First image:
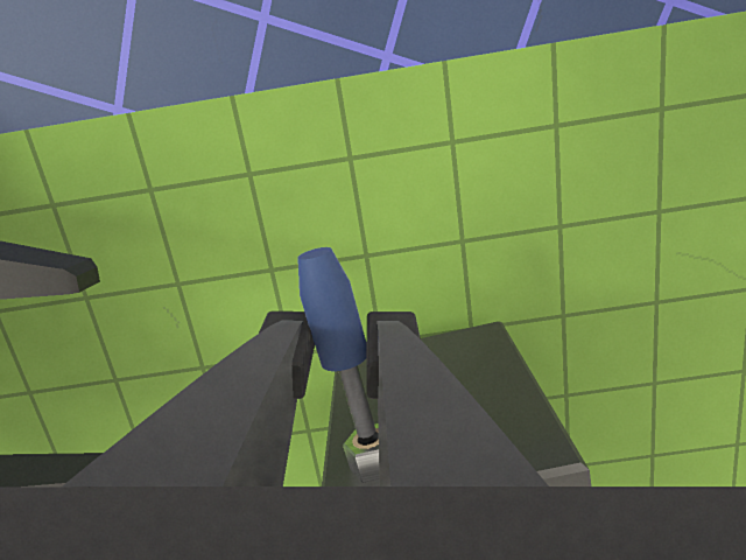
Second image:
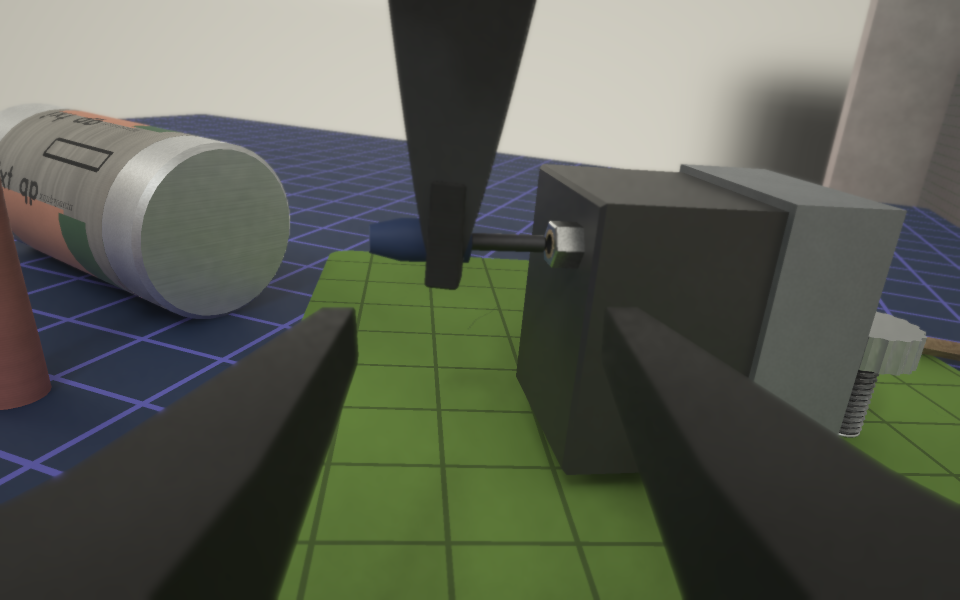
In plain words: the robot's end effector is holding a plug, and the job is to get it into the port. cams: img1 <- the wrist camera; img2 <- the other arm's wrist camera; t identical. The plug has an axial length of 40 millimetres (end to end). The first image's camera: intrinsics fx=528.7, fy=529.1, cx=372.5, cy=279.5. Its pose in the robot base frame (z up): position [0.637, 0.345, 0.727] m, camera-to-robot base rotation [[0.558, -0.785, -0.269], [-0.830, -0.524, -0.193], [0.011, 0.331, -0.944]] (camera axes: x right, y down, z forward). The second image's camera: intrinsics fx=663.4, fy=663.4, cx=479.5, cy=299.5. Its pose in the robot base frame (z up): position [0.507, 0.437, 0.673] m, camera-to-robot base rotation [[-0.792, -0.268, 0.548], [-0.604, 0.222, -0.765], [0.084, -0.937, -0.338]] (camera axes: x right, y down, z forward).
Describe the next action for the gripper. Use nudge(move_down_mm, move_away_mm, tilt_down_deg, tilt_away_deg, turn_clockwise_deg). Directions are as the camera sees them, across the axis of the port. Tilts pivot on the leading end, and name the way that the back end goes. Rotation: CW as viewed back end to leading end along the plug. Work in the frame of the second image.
nudge(0.0, 0.0, 0, 0, 0)
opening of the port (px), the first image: [368, 438]
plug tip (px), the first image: [367, 434]
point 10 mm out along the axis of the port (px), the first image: [356, 397]
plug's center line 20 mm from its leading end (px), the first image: [342, 349]
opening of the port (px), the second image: [549, 244]
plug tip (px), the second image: [545, 243]
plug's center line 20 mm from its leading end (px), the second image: [459, 241]
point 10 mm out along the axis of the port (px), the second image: [507, 242]
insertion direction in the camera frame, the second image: [0.98, 0.02, 0.19]
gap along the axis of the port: 1 mm
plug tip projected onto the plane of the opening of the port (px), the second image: [549, 244]
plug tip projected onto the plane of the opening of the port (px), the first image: [368, 438]
